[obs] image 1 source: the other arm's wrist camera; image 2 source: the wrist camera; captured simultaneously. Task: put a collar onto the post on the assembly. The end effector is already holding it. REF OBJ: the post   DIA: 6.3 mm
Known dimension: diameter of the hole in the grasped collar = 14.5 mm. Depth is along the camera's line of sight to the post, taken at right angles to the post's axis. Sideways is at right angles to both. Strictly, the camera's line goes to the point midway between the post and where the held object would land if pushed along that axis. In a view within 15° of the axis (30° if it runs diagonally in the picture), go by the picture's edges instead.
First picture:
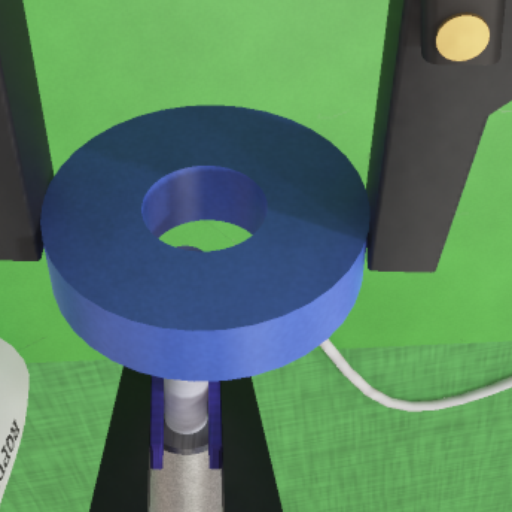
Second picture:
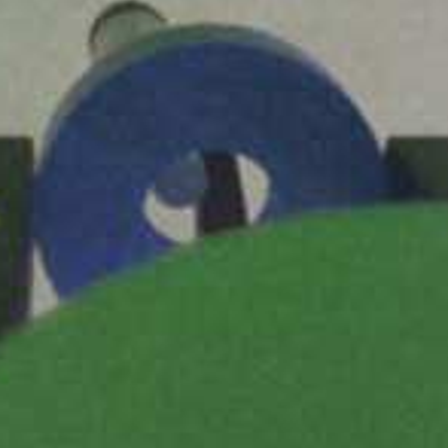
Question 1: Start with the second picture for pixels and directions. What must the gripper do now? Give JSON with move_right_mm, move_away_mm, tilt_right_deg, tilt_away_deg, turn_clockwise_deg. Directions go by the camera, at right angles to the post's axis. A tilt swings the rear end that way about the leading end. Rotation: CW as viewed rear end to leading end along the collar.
{"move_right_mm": -2.3, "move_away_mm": -1.1, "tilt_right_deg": 2, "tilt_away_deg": 1, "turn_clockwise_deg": 0}
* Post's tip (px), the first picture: [185, 263]
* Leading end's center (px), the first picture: [206, 261]
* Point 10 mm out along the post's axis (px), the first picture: [184, 202]
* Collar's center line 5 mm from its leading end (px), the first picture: [205, 230]
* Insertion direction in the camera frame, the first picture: [0.00, 0.62, 0.78]
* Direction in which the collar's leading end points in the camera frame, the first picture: [0.04, 0.63, 0.78]
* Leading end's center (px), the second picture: [203, 186]
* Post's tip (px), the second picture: [179, 182]
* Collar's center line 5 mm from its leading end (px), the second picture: [208, 202]
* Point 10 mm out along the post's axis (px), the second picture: [191, 215]
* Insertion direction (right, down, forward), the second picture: [-0.04, -0.28, 0.96]
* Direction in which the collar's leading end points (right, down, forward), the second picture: [0.00, -0.28, 0.96]
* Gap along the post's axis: 0.8 mm
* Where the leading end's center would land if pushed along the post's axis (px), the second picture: [202, 183]
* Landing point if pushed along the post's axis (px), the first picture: [206, 265]
